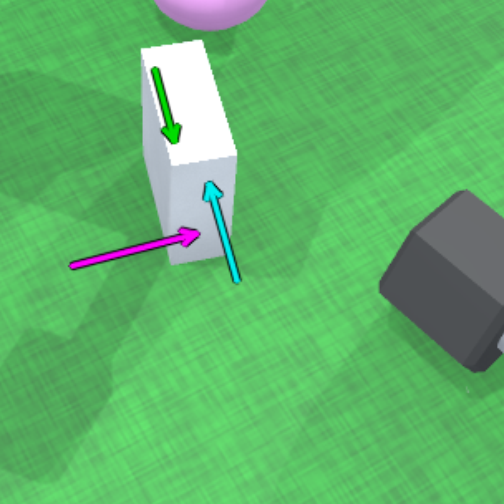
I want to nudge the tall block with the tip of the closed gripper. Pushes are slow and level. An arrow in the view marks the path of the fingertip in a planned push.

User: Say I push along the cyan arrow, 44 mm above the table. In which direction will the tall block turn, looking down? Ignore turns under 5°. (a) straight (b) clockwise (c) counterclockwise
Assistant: a
